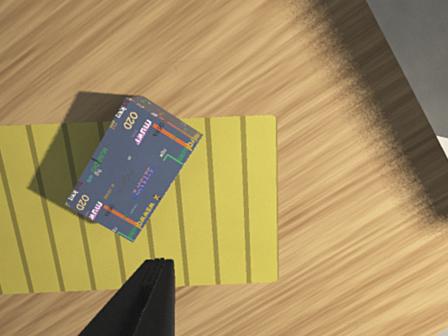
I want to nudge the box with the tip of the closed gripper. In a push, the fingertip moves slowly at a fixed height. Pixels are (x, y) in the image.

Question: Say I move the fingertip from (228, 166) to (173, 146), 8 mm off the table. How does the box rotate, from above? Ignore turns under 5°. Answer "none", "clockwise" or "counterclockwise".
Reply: counterclockwise
